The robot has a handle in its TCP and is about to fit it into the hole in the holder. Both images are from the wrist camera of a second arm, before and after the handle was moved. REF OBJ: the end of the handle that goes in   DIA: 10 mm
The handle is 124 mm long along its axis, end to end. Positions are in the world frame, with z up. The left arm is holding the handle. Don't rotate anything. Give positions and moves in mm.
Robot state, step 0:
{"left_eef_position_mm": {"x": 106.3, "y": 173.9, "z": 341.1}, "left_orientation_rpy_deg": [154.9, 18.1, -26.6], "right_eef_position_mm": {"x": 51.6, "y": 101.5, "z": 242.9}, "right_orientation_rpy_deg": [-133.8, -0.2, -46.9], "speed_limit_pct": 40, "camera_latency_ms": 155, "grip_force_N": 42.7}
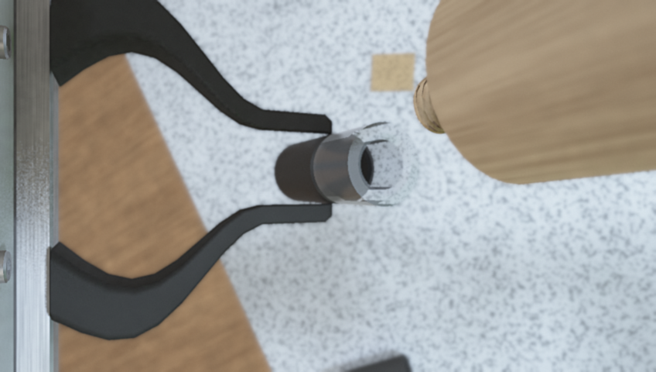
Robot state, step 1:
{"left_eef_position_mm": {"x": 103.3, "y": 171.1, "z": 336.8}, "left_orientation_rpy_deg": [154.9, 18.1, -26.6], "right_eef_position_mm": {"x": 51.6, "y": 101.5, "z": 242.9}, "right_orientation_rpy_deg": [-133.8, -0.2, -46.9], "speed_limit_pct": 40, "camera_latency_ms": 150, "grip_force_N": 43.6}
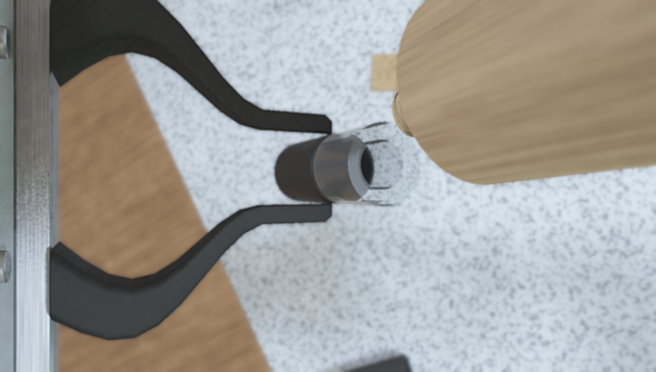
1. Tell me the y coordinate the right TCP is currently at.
101.5 mm

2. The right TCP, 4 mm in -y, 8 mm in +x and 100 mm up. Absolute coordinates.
{"x": 59.6, "y": 97.5, "z": 342.9}
